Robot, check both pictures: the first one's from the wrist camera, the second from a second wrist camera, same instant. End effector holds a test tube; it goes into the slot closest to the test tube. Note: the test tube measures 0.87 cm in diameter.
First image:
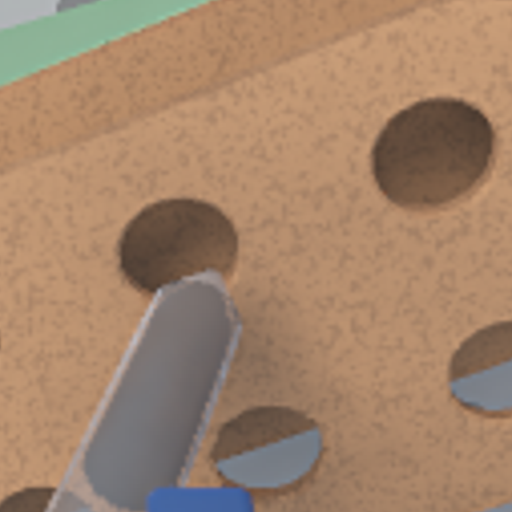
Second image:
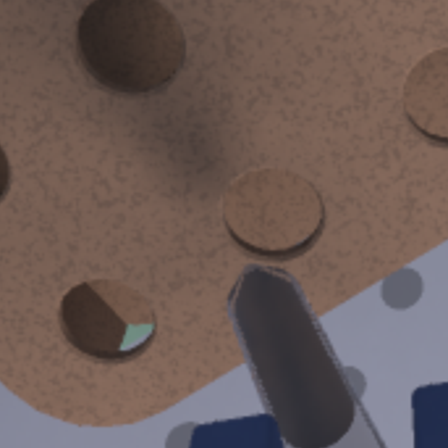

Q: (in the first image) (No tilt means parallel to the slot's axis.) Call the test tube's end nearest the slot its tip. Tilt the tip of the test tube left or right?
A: Left
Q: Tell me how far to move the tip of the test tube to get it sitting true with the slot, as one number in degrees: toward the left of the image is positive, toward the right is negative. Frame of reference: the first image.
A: 18°
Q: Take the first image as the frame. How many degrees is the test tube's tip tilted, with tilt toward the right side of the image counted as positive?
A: 18°
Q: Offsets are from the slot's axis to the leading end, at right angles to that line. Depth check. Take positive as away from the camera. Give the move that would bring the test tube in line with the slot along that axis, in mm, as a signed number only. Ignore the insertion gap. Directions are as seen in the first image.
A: +1.6
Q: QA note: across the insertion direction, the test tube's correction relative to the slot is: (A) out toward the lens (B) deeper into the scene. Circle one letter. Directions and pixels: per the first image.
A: B
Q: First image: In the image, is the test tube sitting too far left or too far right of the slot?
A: Right
